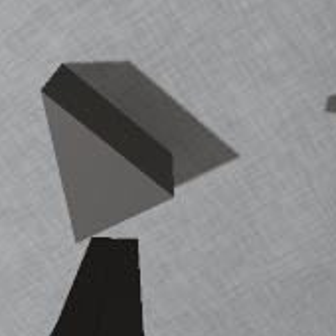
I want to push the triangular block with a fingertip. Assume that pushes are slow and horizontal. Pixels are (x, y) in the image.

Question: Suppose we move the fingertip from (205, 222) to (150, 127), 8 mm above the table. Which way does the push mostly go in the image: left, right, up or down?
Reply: up

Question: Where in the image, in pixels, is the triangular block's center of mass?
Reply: (103, 157)

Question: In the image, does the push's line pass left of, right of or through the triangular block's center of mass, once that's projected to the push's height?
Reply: Right of it

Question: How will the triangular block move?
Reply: It slides, and turns counterclockwise by about 40° (seen from above).
